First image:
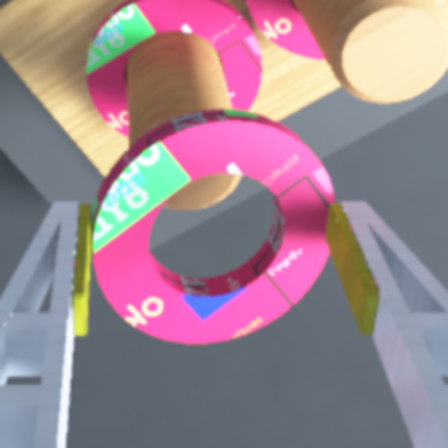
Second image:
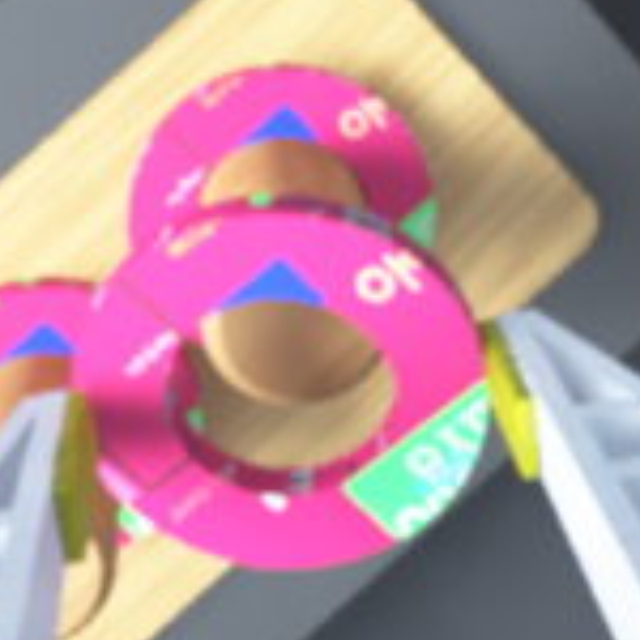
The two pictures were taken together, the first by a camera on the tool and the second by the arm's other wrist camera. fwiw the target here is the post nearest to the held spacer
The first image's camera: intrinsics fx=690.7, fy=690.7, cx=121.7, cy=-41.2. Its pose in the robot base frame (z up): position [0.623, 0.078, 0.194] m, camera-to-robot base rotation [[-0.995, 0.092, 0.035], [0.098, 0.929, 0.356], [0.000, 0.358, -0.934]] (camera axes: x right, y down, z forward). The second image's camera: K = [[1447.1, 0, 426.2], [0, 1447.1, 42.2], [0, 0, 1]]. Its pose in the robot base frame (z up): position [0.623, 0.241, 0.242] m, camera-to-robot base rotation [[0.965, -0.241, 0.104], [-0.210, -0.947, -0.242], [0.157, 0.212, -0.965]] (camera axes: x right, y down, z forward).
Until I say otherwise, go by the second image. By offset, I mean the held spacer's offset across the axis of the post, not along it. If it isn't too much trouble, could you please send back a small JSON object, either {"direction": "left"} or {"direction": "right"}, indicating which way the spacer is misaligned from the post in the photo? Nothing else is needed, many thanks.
{"direction": "left"}

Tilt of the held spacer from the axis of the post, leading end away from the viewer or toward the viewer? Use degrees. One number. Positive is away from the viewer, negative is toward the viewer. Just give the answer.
-7

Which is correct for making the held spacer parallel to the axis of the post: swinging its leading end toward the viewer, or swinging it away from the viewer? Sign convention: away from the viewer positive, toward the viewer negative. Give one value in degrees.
7

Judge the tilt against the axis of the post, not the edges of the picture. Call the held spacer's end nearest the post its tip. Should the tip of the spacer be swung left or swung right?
It should be swung left.

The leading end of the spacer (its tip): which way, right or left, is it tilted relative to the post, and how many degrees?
Right, 10°
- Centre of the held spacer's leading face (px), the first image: (209, 219)
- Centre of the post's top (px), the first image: (187, 169)
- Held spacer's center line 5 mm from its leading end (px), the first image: (217, 235)
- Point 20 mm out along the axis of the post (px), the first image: (197, 242)
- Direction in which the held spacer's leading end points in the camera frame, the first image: [-0.17, -0.24, 0.96]
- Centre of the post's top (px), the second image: (302, 321)
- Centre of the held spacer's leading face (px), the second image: (284, 373)
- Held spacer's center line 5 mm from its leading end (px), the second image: (280, 398)
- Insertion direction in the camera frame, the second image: [-0.16, -0.21, 0.96]
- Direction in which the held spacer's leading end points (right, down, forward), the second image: [0.00, -0.35, 0.94]
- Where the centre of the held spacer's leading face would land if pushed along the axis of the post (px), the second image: (277, 323)
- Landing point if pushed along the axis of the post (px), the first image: (201, 171)
